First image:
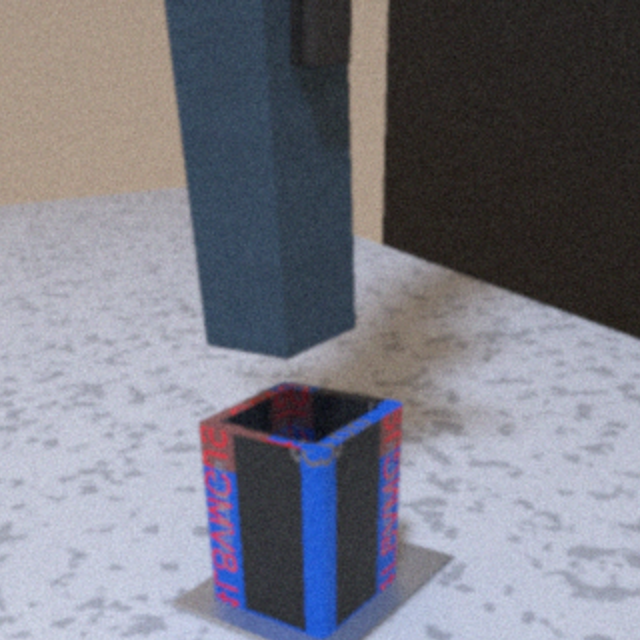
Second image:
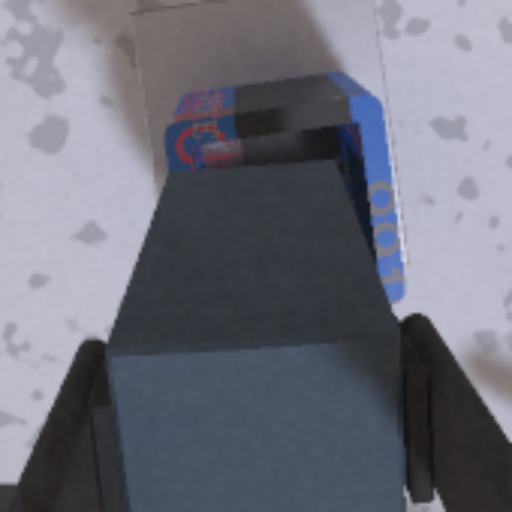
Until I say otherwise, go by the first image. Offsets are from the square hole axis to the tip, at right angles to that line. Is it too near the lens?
No
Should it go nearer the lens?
Yes
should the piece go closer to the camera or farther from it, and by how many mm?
closer to the camera, 3.5 mm
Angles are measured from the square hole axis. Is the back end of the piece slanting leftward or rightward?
It slants leftward.
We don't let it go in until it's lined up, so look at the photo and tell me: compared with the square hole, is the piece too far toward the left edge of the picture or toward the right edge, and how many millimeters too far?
Toward the left edge, 4.4 mm
